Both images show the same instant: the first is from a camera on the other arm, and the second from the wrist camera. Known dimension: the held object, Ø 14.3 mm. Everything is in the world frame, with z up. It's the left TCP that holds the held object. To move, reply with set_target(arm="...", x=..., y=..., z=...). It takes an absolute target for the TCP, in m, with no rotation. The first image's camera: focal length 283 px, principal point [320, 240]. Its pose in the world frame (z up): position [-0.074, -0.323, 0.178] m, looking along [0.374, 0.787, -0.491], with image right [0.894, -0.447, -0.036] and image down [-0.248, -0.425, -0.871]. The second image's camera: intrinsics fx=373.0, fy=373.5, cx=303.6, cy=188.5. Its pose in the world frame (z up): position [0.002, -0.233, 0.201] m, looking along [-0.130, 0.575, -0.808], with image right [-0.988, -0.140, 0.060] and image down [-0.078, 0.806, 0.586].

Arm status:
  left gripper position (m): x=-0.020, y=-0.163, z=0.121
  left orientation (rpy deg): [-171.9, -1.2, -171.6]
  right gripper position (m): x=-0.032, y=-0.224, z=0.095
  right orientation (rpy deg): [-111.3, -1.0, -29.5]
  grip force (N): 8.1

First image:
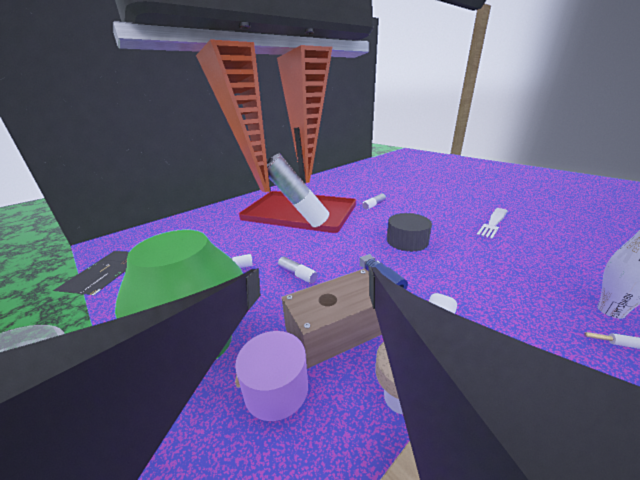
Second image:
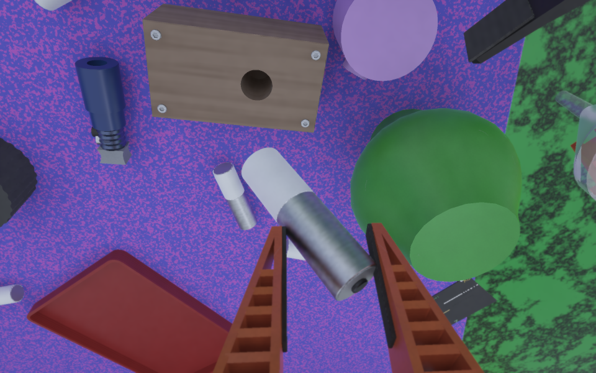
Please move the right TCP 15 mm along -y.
set_target(arm="right", x=-0.032, y=-0.239, z=0.095)
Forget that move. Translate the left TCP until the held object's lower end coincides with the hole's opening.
set_target(arm="left", x=-0.016, y=-0.162, z=0.048)
